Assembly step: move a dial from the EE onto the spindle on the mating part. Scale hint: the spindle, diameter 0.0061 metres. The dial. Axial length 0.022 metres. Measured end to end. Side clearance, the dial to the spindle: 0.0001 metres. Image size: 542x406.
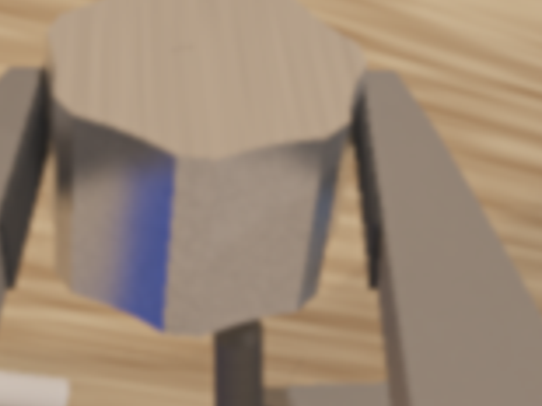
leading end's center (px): (191, 230)
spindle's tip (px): (238, 322)
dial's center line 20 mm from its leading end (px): (205, 77)
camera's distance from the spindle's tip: 13.9 cm
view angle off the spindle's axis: 46.3°
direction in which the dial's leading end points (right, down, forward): [-0.12, 0.81, 0.58]
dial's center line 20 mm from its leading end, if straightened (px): (187, 73)
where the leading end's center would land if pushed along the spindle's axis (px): (194, 326)

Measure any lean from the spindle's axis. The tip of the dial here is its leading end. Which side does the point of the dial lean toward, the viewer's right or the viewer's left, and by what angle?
The viewer's left, 5.3°

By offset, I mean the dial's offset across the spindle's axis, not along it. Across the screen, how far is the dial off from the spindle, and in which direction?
5.0 mm to the left

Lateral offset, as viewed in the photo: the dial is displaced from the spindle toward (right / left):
Left
